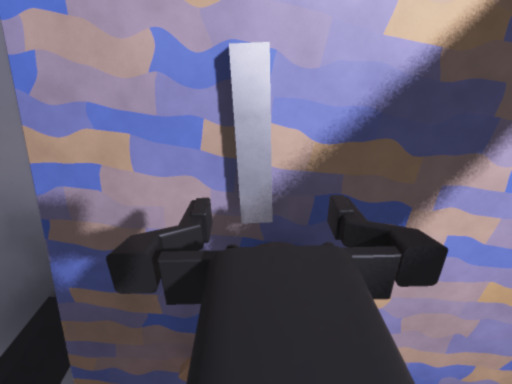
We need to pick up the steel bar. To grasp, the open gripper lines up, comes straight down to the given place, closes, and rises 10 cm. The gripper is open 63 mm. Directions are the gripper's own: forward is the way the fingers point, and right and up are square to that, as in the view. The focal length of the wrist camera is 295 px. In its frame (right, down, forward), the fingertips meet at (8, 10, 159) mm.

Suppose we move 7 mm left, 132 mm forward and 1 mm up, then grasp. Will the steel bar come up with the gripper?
Yes.
